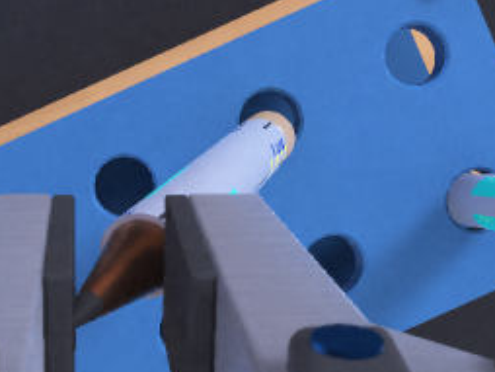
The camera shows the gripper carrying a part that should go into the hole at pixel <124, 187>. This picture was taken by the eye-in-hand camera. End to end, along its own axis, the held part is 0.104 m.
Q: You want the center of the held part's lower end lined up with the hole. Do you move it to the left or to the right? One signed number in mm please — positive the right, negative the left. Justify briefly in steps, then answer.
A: Leading end at (268, 137), hole at (124, 187)
Gap along the axis ≈ 1.7 mm
Pushed straight in, it lands at (267, 137)
Its miss has a component of 143.2 px to the right
Scale that way ≈ 5.12 px/mm
Offset = 143.2 / 5.12 = 28.0 mm
Answer: -28.0
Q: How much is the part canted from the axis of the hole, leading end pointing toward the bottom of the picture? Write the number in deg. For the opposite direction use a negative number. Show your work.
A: Leading end at (268, 137)
50 mm back along its center line: (205, 196)
If it were straight, that would be at (322, 129)
The difference has a component of 67.4 px toward the bottom of the picture
At about 6.98 px/mm, that's 67.4 / 6.98 = 9.7 mm
Its rear end leans asin(9.7 / 50) = 11° that way, so its leading end points toward the top of the picture
Answer: -11
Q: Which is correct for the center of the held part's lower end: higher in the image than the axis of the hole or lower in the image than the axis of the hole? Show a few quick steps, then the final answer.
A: Leading end at (268, 137), hole at (124, 187)
Gap along the axis ≈ 1.7 mm
Pushed straight in, it lands at (267, 137)
Its miss has a component of 49.8 px toward the top of the picture
Scale that way ≈ 5.13 px/mm
Offset = 49.8 / 5.13 = 9.7 mm
Answer: higher
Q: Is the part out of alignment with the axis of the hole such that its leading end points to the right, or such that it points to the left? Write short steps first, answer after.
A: Leading end at (268, 137)
50 mm back along its center line: (205, 196)
If it were straight, that would be at (322, 129)
The difference has a component of 112.8 px to the left
At about 6.95 px/mm, that's 112.8 / 6.95 = 16.2 mm
Its rear end leans asin(16.2 / 50) = 19° that way, so its leading end points to the right
Answer: right
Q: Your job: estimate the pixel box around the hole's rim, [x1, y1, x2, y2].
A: [93, 156, 154, 217]
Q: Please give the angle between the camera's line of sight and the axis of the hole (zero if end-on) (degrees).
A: 2 degrees
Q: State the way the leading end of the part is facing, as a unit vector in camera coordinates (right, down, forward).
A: [0.31, -0.25, 0.92]
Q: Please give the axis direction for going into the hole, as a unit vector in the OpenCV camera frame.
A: [-0.02, -0.06, 1.00]
